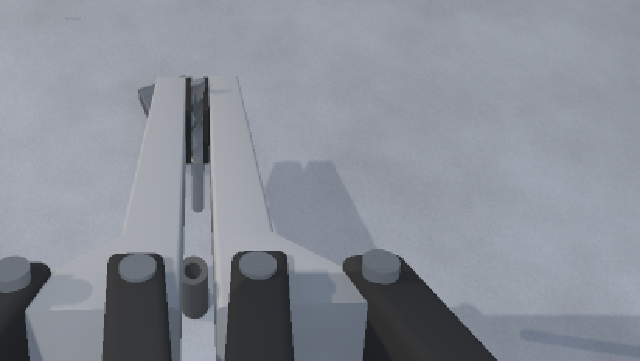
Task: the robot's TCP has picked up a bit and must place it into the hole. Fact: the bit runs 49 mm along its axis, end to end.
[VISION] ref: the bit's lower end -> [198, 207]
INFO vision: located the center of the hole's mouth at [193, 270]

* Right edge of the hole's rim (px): [201, 269]
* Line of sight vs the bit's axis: 29°
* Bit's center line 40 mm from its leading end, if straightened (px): [194, 99]
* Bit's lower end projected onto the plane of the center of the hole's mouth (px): [200, 258]
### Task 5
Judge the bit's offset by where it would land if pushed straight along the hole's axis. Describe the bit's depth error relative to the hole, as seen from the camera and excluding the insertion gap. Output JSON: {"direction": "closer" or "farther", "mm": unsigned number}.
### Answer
{"direction": "farther", "mm": 3.1}
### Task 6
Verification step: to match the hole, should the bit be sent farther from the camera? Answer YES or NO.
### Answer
NO
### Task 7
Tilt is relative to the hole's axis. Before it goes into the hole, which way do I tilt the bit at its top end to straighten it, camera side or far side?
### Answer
Far side
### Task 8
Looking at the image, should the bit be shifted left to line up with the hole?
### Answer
Yes
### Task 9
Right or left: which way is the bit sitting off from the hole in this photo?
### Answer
right
